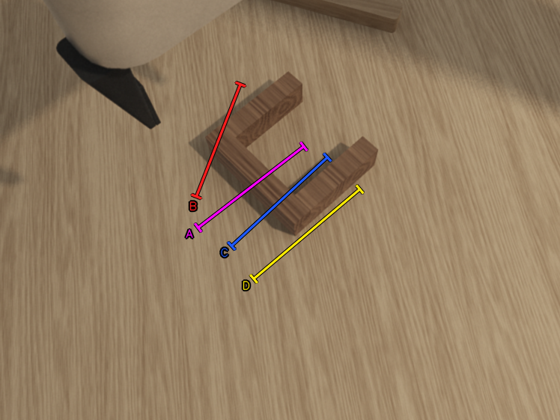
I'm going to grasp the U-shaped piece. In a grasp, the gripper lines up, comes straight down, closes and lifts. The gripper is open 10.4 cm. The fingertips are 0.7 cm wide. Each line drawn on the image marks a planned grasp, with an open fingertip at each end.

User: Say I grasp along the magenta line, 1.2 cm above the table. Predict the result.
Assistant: It's held firmly, and lifts cleanly.
